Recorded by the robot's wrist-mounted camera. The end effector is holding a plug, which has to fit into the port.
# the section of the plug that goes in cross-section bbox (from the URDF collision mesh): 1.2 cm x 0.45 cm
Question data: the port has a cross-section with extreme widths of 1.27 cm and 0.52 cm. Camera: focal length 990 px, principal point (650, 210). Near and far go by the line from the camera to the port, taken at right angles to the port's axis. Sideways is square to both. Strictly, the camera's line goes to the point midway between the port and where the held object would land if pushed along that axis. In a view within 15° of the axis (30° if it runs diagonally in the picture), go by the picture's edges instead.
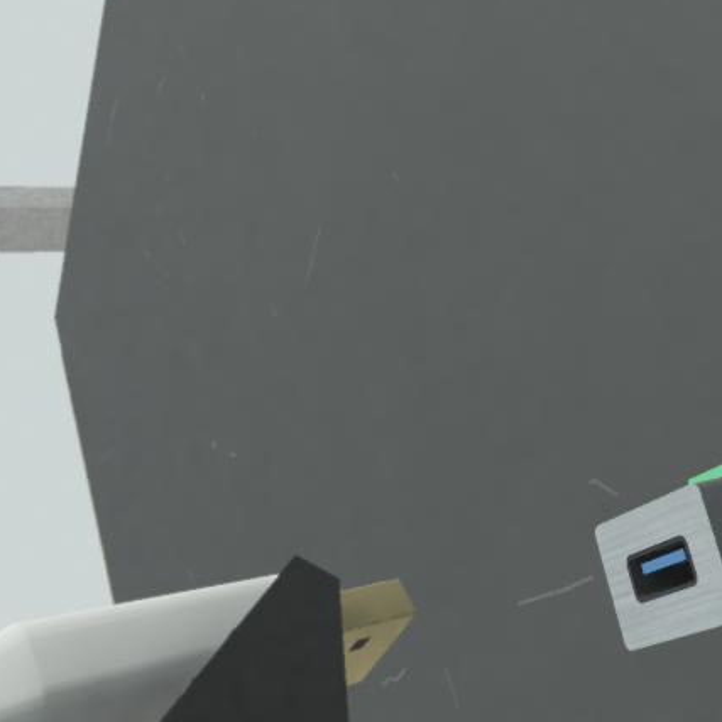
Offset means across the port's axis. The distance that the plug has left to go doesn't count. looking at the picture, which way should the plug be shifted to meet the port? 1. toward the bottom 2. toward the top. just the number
1
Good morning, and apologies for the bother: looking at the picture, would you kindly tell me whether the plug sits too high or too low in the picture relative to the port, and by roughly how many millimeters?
Too high, by 2.5 mm
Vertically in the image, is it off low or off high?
High
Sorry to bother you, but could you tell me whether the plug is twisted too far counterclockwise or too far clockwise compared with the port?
Counterclockwise
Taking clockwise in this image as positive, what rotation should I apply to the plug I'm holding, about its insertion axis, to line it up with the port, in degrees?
+24°
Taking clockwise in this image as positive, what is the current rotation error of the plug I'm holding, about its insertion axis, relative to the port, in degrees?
-24°
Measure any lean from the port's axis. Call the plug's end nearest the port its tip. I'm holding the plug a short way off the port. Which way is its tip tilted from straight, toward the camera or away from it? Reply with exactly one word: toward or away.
away
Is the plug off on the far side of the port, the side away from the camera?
Yes
